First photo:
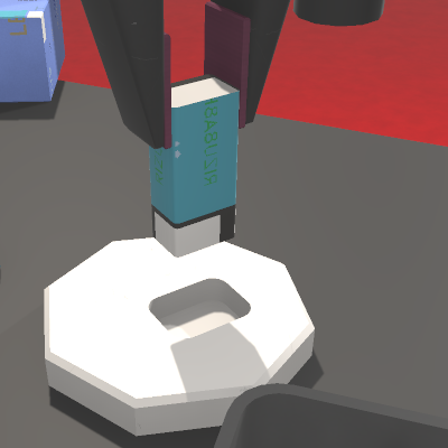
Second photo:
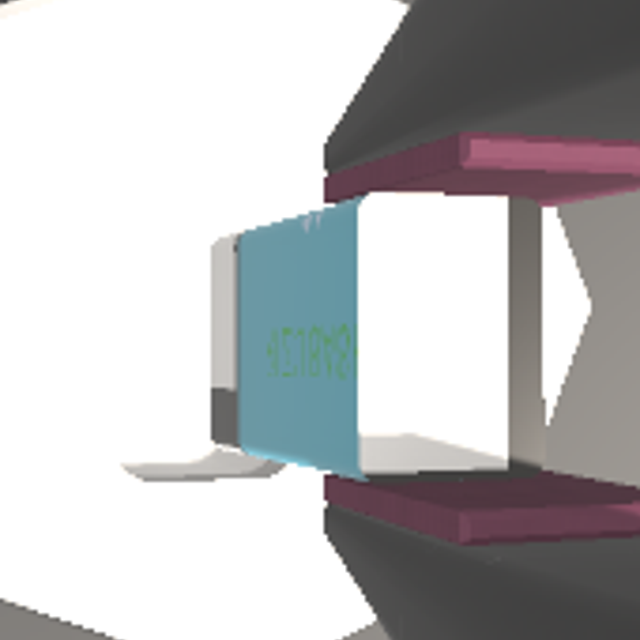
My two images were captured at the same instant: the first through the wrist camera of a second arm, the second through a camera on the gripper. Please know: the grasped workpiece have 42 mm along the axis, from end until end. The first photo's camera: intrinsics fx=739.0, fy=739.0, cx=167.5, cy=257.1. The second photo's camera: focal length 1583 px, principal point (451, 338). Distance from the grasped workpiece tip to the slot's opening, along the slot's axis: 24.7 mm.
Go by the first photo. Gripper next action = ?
It's lined up and straight, so guide it straight in.

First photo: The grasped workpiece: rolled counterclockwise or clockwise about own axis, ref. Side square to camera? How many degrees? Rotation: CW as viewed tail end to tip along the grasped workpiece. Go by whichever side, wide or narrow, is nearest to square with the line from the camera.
32.1 degrees counterclockwise
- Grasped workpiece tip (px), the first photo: (193, 235)
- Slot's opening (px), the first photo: (199, 306)
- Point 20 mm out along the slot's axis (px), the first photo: (199, 250)
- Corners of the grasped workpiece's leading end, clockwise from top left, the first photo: (150, 234), (209, 214), (236, 236), (176, 258)
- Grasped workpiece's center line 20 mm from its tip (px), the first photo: (193, 171)
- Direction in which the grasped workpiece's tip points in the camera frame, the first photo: [0.02, 0.82, 0.57]
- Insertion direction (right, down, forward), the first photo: [0.02, 0.82, 0.57]
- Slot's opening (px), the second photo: (207, 355)
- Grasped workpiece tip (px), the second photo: (282, 342)
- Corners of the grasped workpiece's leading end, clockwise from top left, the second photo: (209, 236), (351, 239), (352, 445), (210, 449)
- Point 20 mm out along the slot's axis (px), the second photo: (256, 356)
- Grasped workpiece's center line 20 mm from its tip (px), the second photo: (350, 340)
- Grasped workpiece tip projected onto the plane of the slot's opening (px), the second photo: (219, 343)
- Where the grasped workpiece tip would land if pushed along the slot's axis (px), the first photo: (193, 306)
